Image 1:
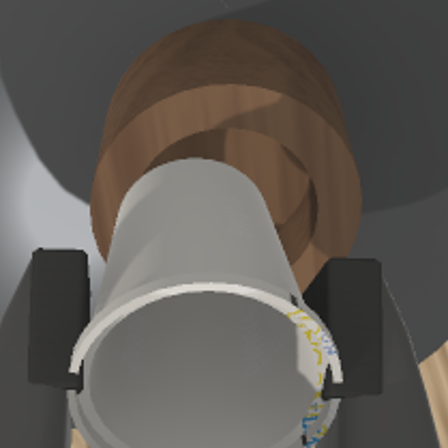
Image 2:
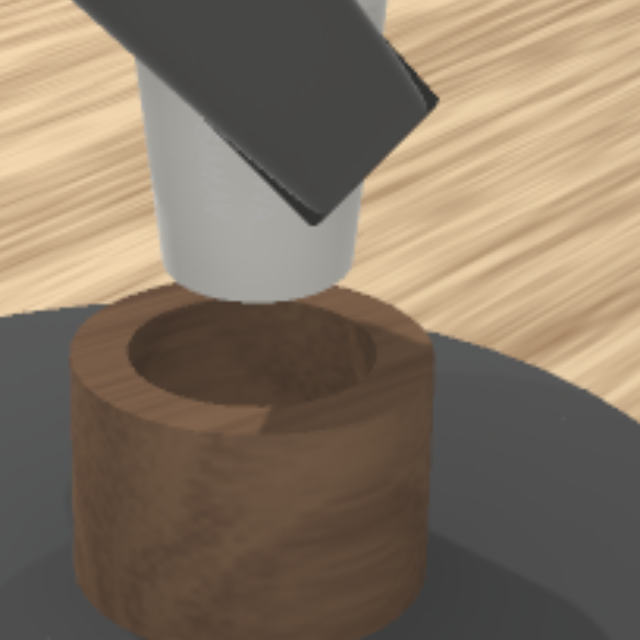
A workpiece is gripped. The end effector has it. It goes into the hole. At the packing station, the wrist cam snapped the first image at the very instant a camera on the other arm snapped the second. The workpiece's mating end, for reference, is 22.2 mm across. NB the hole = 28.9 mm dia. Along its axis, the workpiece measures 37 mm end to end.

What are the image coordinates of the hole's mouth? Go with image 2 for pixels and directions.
[252, 349]
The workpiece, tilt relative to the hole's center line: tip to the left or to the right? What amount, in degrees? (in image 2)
1 deg right
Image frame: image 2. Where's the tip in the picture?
[257, 257]
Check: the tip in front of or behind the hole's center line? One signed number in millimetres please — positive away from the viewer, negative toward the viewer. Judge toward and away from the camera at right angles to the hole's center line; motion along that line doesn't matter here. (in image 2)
6
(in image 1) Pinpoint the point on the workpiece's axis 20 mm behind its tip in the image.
[197, 308]
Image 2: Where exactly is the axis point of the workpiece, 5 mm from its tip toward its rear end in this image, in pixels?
[257, 218]
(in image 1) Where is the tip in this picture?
[192, 226]
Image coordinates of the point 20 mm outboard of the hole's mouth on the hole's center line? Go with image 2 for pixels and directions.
[253, 188]
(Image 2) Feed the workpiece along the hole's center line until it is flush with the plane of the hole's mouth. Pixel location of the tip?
[256, 328]
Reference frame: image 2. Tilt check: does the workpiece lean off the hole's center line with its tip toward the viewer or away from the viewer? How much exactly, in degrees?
4 deg away
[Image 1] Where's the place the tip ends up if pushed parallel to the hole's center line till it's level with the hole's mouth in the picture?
[193, 197]
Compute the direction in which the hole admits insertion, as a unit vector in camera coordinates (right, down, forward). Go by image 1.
[0.08, -0.61, 0.79]
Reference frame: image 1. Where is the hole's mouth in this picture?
[224, 215]
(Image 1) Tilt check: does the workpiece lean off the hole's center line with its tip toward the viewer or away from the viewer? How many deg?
2 deg toward
